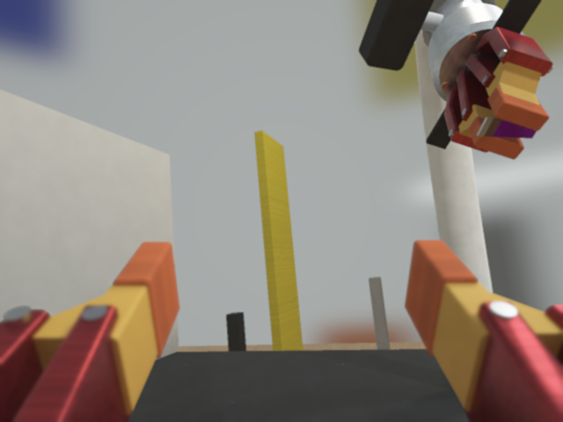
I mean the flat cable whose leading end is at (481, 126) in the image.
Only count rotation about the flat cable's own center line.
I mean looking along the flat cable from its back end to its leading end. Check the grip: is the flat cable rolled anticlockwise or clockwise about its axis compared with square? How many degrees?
clockwise, 9 deg

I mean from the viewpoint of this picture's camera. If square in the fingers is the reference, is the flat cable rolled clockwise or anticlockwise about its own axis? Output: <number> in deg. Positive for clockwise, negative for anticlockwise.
-9

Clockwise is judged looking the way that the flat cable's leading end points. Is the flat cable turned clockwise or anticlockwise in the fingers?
clockwise
